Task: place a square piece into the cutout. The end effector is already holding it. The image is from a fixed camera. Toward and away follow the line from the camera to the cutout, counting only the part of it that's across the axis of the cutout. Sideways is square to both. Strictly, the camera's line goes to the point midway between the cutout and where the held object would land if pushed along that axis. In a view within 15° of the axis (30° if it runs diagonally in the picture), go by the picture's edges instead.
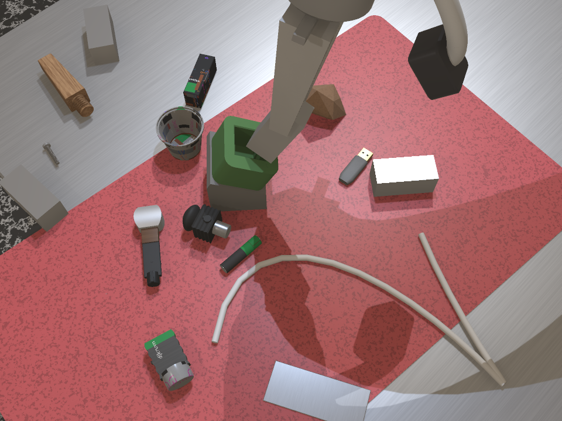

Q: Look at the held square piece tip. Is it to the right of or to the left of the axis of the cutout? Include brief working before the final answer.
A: Leading end at [264, 144], cutout at [250, 143]
Gap along the axis ≈ 7.4 mm
Pushed straight in, it lands at [260, 149]
Its miss has a component of 11.4 px to the right
Scale that way ≈ 1.12 px/mm
Offset = 11.4 / 1.12 = 10.2 mm
Answer: Right
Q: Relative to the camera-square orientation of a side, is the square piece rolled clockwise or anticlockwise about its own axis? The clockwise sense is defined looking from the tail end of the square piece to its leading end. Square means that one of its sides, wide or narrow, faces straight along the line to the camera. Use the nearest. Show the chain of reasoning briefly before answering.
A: Across its leading end, its midline runs from [251, 136] to [276, 153]
Square to the camera, that would run from [252, 134] to [275, 154]
So it's rolled about 9° anticlockwise
Answer: Anticlockwise
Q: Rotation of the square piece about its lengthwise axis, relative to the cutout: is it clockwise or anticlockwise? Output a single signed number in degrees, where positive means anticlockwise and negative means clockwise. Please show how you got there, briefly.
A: Across its leading end, its midline runs from [251, 136] to [276, 153]
Matched to the cutout, that would run from [250, 141] to [277, 148]
So it's rolled about 27° clockwise
Answer: -27
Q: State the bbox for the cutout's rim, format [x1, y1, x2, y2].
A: [234, 125, 266, 160]
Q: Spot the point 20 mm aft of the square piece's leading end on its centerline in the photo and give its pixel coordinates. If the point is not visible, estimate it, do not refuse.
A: [274, 133]
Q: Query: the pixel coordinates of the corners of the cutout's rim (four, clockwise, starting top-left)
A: [234, 125], [265, 132], [266, 160], [235, 154]
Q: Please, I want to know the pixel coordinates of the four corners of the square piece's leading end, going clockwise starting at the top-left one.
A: [257, 126], [281, 143], [270, 163], [245, 146]
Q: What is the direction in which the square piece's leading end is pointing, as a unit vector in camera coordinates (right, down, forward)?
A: [-0.46, 0.42, 0.78]
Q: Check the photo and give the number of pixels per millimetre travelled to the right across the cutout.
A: 1.1
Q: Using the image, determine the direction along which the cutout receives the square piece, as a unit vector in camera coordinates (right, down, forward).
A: [-0.43, 0.43, 0.79]
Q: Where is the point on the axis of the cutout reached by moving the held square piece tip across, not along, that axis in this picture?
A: [254, 138]
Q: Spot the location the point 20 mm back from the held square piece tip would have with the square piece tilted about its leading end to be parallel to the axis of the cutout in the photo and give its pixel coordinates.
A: [273, 133]
